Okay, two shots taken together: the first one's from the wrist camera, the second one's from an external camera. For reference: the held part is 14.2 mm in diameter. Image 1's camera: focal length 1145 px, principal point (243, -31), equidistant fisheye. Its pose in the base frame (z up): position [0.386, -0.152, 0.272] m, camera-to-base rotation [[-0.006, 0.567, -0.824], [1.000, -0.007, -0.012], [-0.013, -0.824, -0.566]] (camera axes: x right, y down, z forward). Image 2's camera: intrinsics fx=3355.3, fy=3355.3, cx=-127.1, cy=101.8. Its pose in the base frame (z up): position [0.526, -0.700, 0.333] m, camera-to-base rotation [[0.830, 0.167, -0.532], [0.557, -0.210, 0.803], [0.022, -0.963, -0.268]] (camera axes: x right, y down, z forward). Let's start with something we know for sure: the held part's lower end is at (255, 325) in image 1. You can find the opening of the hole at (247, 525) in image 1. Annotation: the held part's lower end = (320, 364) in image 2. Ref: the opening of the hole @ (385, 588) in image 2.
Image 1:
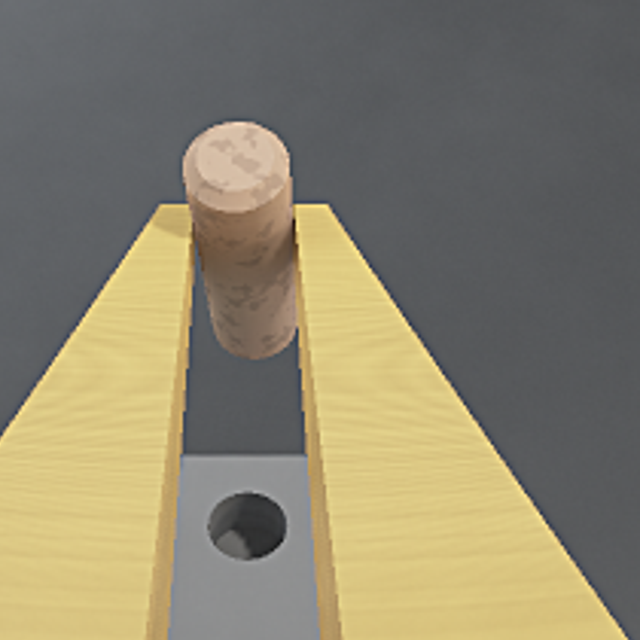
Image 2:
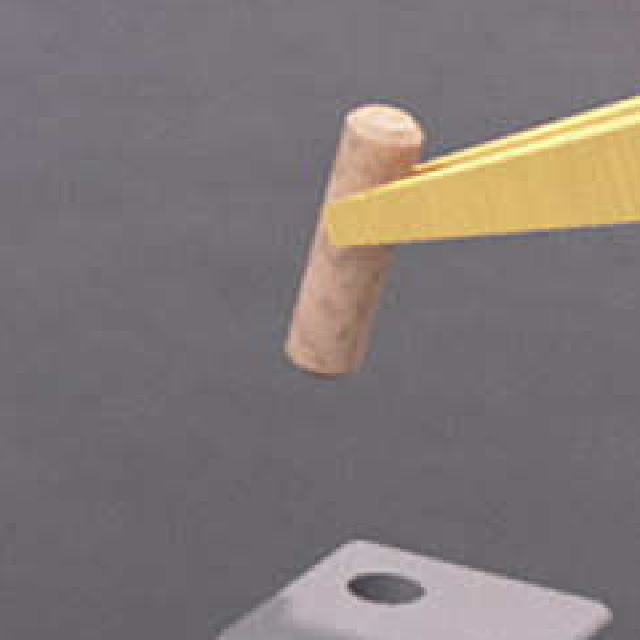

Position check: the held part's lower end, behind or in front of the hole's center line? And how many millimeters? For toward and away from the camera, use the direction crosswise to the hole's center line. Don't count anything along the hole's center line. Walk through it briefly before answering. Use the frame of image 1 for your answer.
Image 1: leading end at (255, 325), hole at (247, 525)
Image 2: leading end at (320, 364), hole at (385, 588)
Let g be the gap along the axis, d the offset away from image 1's camera, and s the offset to the right in image 1
s ≈ 2.0 mm
In image 1 it looks 34.1 mm out along the axis: 0.46 g + 0.89 d - 0.01 s = 34.1
In image 2 it looks 40.8 mm out along the axis: 0.92 g + 0.16 d + 0.36 s = 40.8
Solving: g = 40.5 mm, d = 17.4 mm
Final answer: behind, 17.4 mm
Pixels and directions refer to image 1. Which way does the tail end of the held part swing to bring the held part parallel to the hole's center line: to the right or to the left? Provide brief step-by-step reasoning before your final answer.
Leading end at (255, 325)
50 mm back along its center line: (236, 167)
If it were straight, that would be at (253, 105)
The difference has a component of 18.2 px to the left
At about 7.35 px/mm, that's 18.2 / 7.35 = 2.5 mm
Its tail end leans asin(2.5 / 50) = 3° that way, so its leading end points to the right
Final answer: right
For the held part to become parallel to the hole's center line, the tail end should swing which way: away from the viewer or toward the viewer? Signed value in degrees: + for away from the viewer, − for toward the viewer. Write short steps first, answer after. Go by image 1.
Leading end at (255, 325)
50 mm back along its center line: (236, 167)
If it were straight, that would be at (253, 105)
The difference has a component of 54.8 px toward the viewer
At about 4.98 px/mm, that's 54.8 / 4.98 = 11.0 mm
Its tail end leans asin(11.0 / 50) = 13° that way, so its leading end points away from the viewer
Final answer: 13
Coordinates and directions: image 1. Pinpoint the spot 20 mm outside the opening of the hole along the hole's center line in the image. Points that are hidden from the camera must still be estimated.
(246, 473)
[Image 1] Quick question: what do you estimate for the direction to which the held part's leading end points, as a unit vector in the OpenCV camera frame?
[0.06, 0.68, 0.73]
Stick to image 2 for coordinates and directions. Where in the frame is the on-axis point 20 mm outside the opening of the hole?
(392, 490)
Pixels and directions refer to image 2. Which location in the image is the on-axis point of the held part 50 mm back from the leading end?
(384, 130)
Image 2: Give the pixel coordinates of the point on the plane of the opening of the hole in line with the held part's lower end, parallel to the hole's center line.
(308, 563)
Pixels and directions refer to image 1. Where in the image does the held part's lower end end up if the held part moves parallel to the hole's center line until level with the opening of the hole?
(256, 449)
